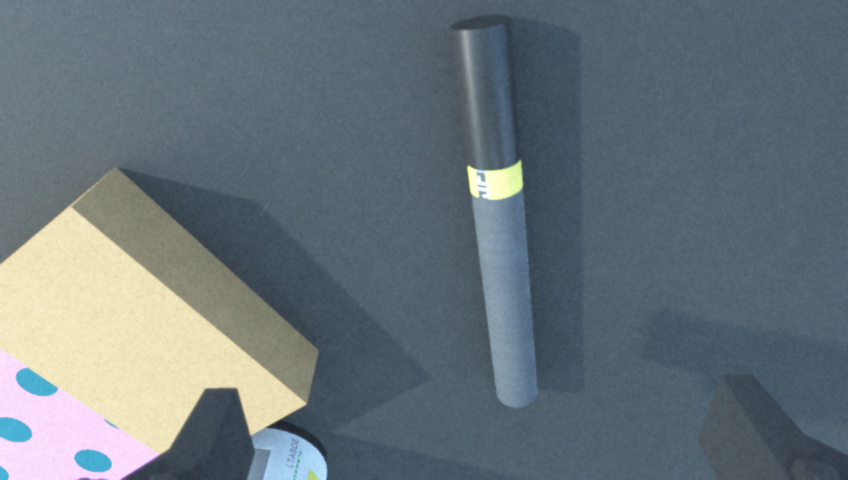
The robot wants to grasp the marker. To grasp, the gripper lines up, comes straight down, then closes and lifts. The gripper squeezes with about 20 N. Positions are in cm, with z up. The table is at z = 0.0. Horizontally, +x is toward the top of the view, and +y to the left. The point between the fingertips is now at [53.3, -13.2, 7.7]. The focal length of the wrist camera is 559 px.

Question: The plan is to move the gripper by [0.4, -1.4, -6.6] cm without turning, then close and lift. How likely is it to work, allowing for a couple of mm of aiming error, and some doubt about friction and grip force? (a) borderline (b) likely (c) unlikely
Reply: a

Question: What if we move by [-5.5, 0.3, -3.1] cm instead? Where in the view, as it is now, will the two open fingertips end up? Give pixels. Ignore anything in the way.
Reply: [289, 459] and [611, 451]

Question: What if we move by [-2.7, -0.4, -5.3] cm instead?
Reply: [312, 351] and [628, 343]

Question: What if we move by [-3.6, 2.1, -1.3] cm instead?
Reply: [205, 474] and [579, 465]

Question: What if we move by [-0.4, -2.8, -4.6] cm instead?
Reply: [381, 308] and [729, 299]

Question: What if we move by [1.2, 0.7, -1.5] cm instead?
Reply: [224, 339] and [663, 328]

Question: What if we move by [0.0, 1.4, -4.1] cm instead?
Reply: [234, 310] and [596, 301]

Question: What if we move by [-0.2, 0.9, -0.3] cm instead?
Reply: [214, 416] and [663, 405]

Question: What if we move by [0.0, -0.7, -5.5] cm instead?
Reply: [314, 281] and [651, 272]
